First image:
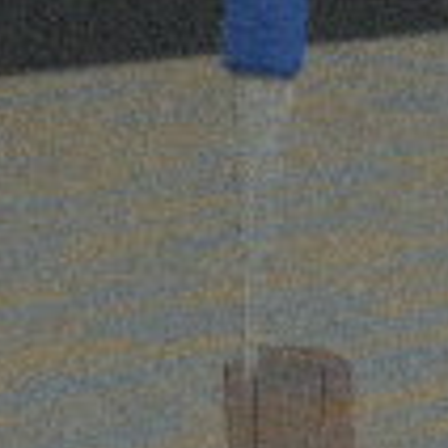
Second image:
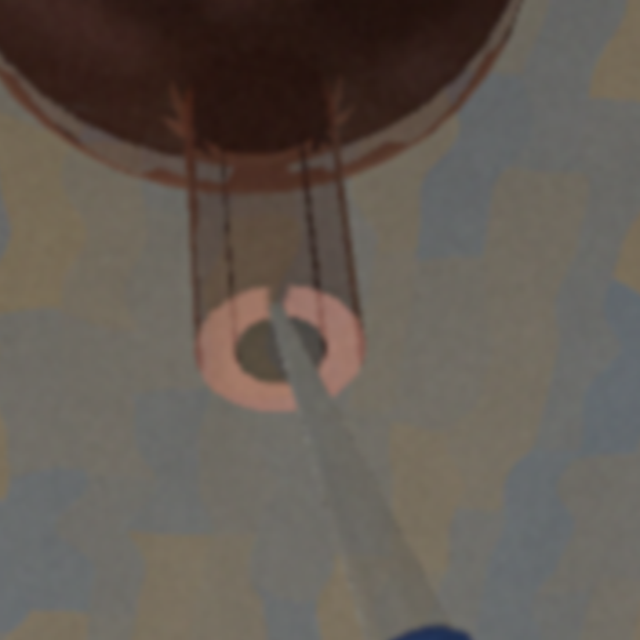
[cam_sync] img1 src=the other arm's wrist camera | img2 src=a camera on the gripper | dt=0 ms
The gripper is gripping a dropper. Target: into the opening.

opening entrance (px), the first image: (288, 370)
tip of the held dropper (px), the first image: (249, 377)
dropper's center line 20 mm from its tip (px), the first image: (258, 167)
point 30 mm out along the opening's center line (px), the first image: (279, 65)
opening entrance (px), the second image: (280, 350)
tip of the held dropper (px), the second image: (275, 307)
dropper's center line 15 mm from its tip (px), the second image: (345, 479)
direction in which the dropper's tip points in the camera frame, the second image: [-0.37, -0.83, 0.41]
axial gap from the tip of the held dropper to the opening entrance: 0.4 mm
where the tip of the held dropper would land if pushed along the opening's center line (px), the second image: (274, 303)
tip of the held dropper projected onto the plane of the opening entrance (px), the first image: (249, 381)
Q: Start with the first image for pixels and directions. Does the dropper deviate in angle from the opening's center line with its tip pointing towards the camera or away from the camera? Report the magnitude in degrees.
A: 20 degrees towards
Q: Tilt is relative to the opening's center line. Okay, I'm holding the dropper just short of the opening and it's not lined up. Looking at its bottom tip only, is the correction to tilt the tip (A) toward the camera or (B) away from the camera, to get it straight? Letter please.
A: B
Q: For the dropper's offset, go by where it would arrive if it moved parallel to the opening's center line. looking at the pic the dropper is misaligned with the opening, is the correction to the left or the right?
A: to the right
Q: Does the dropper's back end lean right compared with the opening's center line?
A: yes
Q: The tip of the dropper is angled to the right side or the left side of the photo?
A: It is angled to the left side.
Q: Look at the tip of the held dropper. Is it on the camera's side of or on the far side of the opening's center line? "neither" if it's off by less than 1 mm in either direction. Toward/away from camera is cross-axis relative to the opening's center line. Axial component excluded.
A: camera's side
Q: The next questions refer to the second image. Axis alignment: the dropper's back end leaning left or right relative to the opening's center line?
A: right
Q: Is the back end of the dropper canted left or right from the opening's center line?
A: right
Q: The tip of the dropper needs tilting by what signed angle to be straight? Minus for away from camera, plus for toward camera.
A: -15°
